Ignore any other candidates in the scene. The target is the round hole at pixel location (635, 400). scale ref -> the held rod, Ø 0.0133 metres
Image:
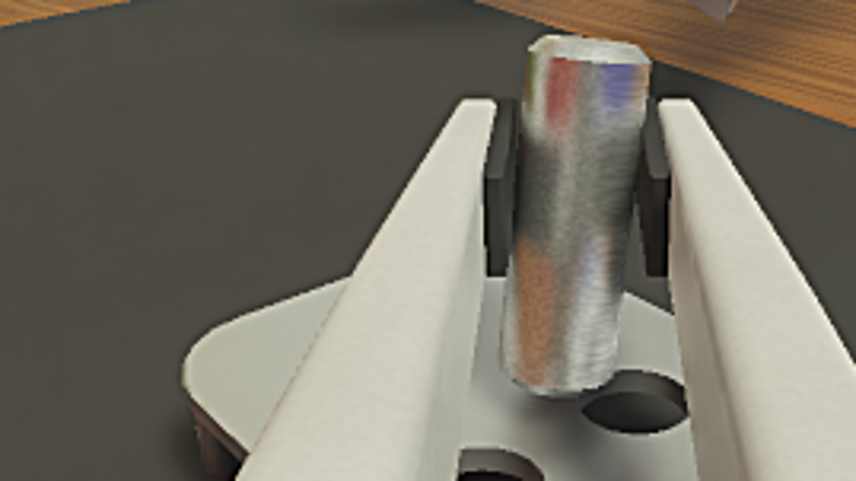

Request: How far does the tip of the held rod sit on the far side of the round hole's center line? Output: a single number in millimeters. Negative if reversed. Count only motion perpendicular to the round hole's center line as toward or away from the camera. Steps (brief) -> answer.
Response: Leading end at (553, 378), round hole at (635, 400)
Gap along the axis ≈ 3.1 mm
Pushed straight in, it lands at (553, 401)
Its miss has a component of 3.4 px towards the camera
Scale that way ≈ 4.81 px/mm
Offset = 3.4 / 4.81 = 0.7 mm
Answer: -0.7
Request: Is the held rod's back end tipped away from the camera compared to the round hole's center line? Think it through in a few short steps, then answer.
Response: If it were straight, the held rod would be seen about 57° from end-on
It's seen about 68° from end-on
Its back end leans 68 - 57 = 11° away from the camera, so its leading end points towards the camera
Answer: Yes
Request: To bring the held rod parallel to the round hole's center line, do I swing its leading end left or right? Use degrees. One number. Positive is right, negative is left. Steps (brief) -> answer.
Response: Leading end at (553, 378)
30 mm back along its center line: (582, 120)
If it were straight, that would be at (558, 132)
The difference has a component of 22.1 px right
At about 9.47 px/mm, that's 22.1 / 9.47 = 2.3 mm
Its back end leans asin(2.3 / 30) = 4° that way, so its leading end points left
Answer: 4
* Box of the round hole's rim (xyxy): [577, 369, 692, 434]
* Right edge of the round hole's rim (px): (692, 402)
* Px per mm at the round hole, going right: 8.6
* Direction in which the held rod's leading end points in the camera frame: [-0.11, 0.98, 0.19]
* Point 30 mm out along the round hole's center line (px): (648, 161)
